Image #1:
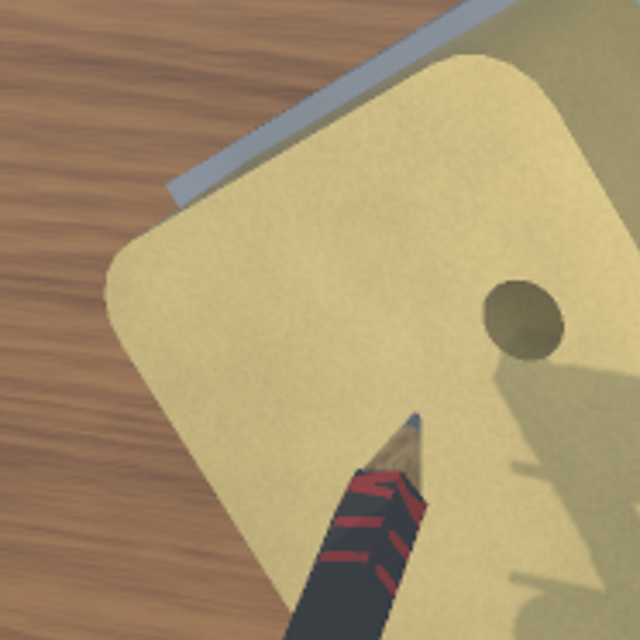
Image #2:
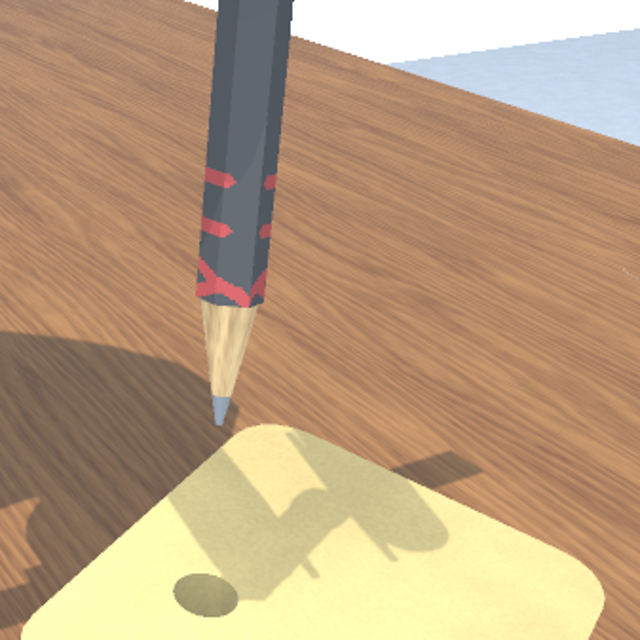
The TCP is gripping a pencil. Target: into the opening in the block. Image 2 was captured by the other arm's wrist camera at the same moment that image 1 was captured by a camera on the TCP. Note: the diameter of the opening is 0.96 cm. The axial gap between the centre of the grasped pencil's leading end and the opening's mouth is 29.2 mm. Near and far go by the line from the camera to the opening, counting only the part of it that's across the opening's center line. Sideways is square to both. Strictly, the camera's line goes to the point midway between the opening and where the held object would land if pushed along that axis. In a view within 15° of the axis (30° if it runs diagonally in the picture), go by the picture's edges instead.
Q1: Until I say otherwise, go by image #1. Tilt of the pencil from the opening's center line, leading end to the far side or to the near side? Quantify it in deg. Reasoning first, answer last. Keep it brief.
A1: Leading end at (416, 416)
30 mm back along its center line: (352, 584)
If it were straight, that would be at (265, 557)
The difference has a component of 35.6 px to the near side
At about 8.21 px/mm, that's 35.6 / 8.21 = 4.3 mm
Its back end leans asin(4.3 / 30) = 8° that way, so its leading end points to the far side
Answer: 8 deg to the far side

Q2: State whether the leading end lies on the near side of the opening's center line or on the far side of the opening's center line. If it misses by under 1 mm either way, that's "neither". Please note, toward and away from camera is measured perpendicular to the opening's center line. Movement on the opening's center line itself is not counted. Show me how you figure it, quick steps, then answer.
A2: Image #1: leading end at (416, 416), opening at (522, 320)
Image #2: leading end at (218, 424), opening at (205, 594)
Let g be the gap along the axis, d the offset away from image #1's camera, and s the offset downward in image #1
s ≈ -0.4 mm
In image #1 it looks 13.9 mm out along the axis: 0.57 g + 0.82 d = 13.9
In image #2 it looks 22.1 mm out along the axis: 0.76 g - 0.06 d + 0.65 s = 22.1
Solving: g = 29.2 mm, d = -3.3 mm
Answer: Near side

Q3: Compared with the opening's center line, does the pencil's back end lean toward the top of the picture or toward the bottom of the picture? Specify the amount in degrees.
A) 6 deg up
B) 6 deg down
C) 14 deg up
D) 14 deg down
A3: D

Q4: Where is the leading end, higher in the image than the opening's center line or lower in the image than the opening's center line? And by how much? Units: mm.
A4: 0.4 mm higher

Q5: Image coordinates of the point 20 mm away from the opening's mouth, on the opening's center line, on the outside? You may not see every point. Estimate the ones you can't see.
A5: (441, 397)

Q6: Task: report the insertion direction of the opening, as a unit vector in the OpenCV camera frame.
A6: [0.54, -0.48, 0.69]

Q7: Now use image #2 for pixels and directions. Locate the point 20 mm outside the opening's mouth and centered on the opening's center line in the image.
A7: (230, 485)

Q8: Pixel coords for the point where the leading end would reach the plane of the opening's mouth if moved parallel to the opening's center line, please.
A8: (183, 590)

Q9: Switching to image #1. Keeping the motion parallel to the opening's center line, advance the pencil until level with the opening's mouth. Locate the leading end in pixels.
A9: (539, 300)

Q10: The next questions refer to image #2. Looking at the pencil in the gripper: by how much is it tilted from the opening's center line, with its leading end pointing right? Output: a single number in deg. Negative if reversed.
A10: 7

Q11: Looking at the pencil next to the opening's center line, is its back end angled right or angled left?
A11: Left
